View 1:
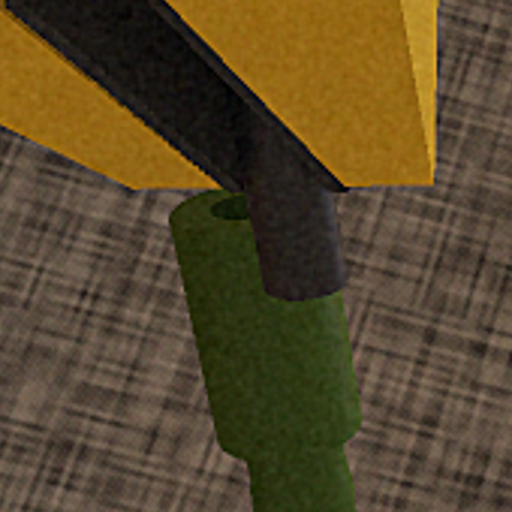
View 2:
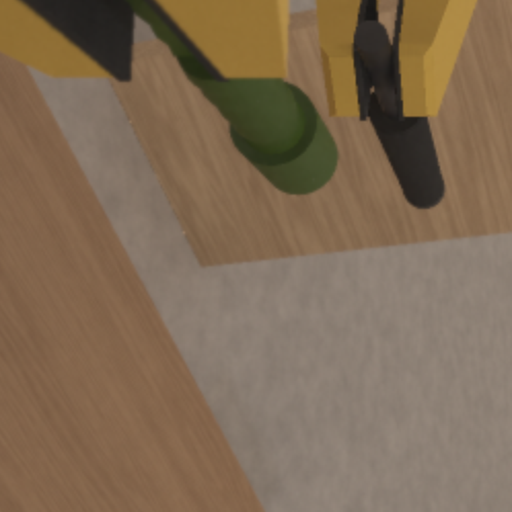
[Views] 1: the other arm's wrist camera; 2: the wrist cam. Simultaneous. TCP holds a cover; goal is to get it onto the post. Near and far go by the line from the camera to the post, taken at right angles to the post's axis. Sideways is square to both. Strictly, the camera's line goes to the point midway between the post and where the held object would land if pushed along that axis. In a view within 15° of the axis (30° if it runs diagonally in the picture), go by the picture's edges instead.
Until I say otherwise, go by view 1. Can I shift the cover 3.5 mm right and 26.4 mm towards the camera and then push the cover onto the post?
Yes. It's already straight, so go ahead.
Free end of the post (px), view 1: [306, 283]
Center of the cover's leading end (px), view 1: [247, 206]
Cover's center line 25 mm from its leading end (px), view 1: [294, 445]
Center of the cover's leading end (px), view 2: [299, 157]
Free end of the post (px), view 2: [370, 36]
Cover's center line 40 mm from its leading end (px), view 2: [247, 89]
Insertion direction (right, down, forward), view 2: [0.03, 0.15, 0.99]
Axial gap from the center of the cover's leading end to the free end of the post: 3.0 mm
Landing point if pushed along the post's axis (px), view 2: [302, 161]
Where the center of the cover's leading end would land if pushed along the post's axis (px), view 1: [241, 175]
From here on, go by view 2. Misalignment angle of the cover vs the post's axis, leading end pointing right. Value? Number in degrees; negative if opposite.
-1
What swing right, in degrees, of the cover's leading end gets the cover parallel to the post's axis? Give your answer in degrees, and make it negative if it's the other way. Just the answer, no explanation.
1
